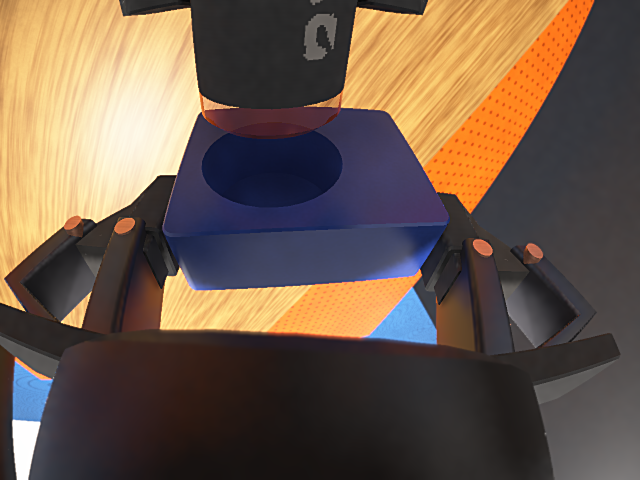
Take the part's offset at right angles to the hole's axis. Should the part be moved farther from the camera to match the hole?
No
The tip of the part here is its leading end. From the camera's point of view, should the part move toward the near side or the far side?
Toward the near side.
